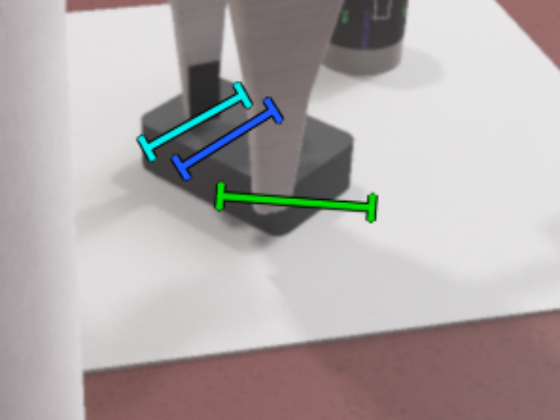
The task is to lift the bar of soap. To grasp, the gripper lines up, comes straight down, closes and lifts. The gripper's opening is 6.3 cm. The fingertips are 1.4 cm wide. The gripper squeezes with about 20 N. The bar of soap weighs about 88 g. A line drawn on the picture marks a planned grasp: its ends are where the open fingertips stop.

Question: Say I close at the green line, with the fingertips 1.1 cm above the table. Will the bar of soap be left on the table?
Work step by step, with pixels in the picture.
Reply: Open fingertips: (220, 196) and (371, 207)
Way in: a finger hits the bar of soap at (221, 160).
Answer: Yes
